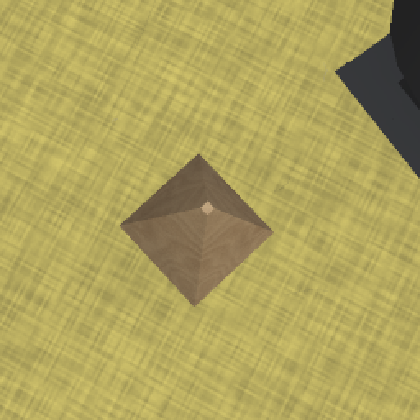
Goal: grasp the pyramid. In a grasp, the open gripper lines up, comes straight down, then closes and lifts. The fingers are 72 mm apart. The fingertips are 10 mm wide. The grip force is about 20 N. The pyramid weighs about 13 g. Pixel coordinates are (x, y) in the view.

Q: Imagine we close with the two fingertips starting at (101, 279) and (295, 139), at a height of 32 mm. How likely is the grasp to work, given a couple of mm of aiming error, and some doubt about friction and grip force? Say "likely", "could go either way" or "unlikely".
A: likely
